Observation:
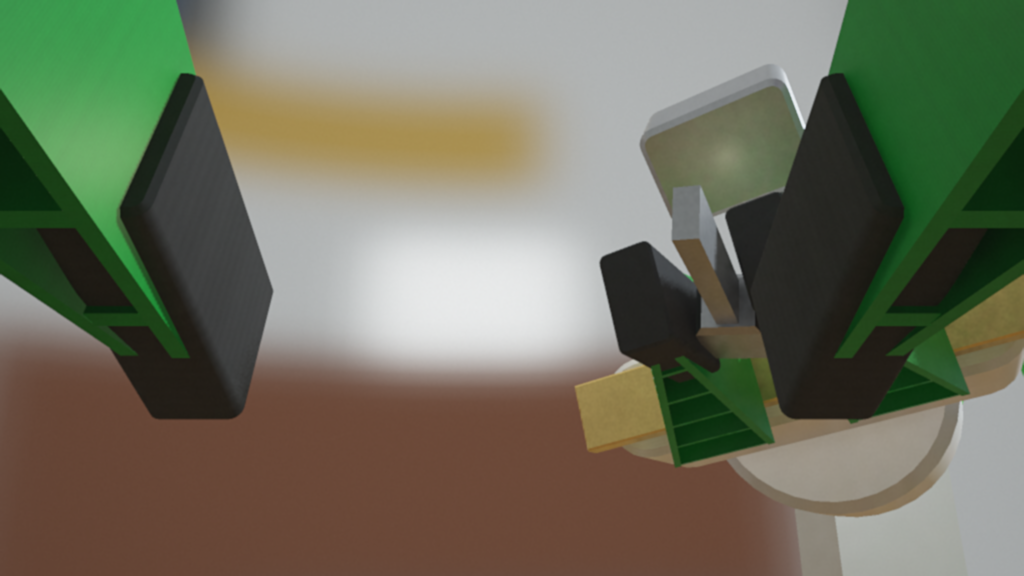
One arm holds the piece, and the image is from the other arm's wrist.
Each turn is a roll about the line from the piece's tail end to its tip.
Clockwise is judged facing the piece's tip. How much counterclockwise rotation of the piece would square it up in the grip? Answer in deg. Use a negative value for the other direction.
14.4
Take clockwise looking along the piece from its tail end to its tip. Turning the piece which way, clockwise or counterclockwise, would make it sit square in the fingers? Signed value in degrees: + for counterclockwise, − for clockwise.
-14.4
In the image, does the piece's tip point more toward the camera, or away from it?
toward
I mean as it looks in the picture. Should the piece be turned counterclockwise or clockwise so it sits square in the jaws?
counterclockwise
